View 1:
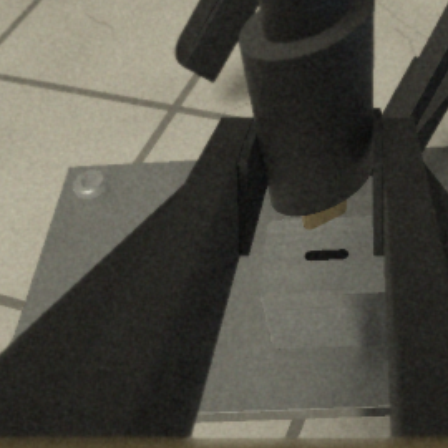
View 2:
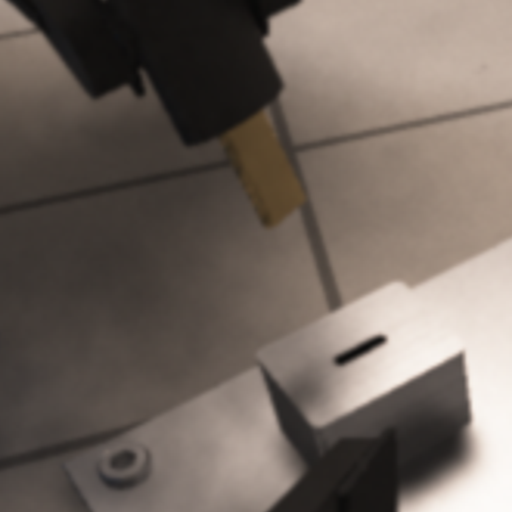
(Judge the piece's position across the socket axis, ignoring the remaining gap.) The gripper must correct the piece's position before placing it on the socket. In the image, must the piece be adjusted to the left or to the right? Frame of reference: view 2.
To the right
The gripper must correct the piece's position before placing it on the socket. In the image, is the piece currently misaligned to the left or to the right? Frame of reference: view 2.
To the left
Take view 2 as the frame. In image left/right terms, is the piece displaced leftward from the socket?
Yes
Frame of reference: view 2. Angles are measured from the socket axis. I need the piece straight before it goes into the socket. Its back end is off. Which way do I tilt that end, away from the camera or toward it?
Toward the camera.
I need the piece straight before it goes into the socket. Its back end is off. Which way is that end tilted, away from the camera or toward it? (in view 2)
Away from the camera.
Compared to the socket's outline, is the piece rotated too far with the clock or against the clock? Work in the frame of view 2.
against
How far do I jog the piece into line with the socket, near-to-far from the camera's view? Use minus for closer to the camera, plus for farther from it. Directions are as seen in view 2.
-6 mm
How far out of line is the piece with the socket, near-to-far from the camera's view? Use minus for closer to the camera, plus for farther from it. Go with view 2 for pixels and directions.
+6 mm
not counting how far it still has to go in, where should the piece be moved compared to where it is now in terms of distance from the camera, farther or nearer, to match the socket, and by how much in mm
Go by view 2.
nearer, 6 mm
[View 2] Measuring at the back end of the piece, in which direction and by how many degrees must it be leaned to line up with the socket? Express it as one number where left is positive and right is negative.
-12°
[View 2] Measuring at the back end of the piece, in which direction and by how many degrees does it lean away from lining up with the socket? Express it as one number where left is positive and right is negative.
+12°
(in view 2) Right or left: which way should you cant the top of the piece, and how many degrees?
Right, 12 degrees
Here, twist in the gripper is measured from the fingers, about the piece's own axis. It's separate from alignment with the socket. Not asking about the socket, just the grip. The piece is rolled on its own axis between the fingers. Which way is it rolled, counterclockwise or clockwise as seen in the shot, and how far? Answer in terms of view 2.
Counterclockwise, 28°
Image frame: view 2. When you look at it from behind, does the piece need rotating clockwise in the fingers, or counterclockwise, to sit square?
clockwise
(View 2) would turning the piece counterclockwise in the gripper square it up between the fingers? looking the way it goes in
no
